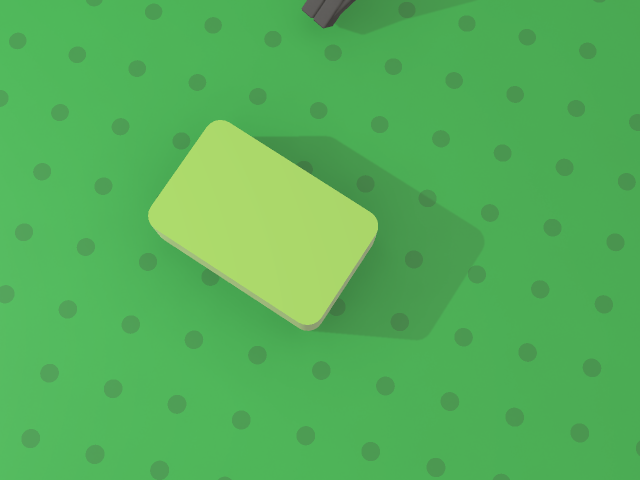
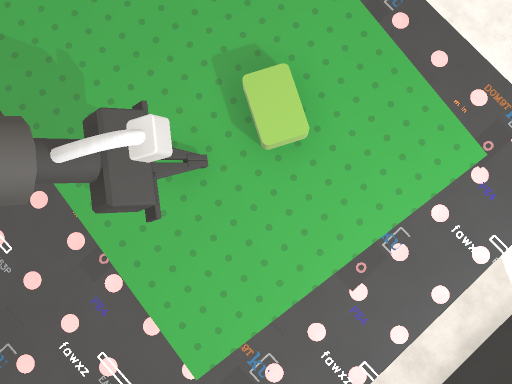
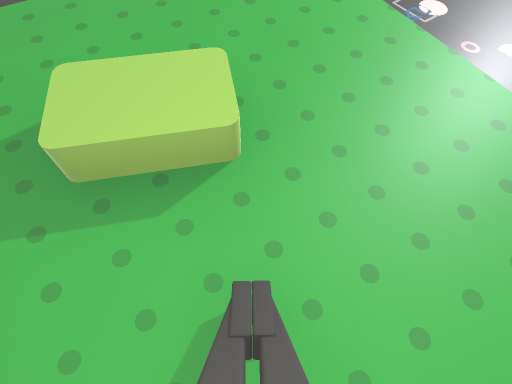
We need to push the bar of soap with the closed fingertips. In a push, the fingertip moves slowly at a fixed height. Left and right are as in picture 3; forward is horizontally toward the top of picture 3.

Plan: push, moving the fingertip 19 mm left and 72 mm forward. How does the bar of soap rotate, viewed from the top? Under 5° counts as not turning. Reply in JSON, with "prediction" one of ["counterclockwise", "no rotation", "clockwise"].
{"prediction": "counterclockwise"}
